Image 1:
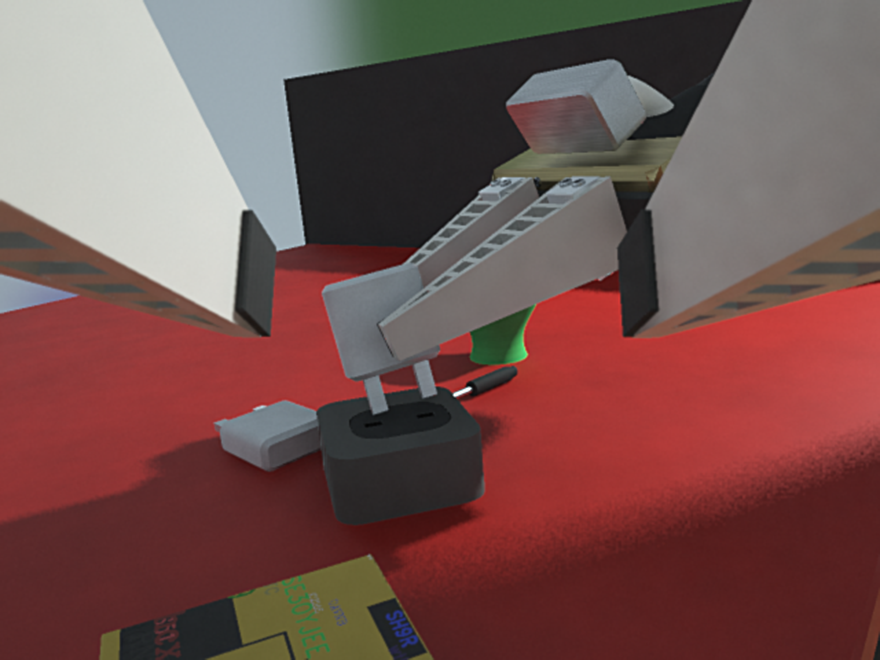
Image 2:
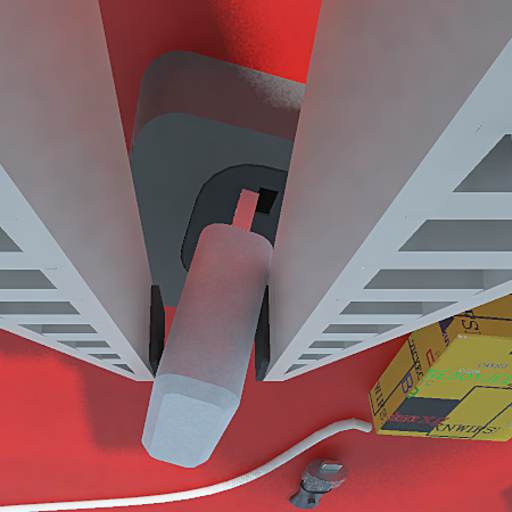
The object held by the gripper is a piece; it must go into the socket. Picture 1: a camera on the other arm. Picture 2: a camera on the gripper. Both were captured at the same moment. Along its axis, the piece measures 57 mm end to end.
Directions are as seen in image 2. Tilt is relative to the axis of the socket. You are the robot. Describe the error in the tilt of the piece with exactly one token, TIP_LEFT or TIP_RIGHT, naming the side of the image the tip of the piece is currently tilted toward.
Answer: TIP_RIGHT
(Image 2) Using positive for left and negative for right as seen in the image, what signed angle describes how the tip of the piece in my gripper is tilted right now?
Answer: -14°
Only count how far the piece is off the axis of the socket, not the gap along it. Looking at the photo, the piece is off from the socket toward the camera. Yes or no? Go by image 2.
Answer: Yes
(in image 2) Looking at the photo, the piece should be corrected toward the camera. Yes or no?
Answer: No
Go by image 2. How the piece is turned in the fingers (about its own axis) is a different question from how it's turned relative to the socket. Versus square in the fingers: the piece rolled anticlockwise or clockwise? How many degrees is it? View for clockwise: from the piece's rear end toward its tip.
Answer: clockwise, 11°
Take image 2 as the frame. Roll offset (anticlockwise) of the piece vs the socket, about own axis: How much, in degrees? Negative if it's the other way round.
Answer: 4
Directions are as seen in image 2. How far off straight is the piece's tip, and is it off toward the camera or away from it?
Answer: 3°, toward the camera
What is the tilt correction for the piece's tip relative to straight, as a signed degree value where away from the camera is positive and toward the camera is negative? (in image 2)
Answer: +3°
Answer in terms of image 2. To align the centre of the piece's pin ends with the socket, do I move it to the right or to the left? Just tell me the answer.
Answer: right
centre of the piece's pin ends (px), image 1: (405, 404)
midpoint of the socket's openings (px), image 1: (399, 419)
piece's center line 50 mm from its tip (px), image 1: (372, 289)
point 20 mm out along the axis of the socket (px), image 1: (395, 373)
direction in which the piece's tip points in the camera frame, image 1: [0.26, 0.96, 0.10]
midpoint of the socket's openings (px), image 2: (250, 236)
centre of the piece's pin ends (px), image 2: (237, 232)
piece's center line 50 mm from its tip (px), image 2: (189, 407)
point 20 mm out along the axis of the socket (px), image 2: (254, 292)
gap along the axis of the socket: 4.1 mm
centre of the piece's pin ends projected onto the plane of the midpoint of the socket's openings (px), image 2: (236, 221)
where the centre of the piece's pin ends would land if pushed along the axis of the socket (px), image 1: (406, 413)
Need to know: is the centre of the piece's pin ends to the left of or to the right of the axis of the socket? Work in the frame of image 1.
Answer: right
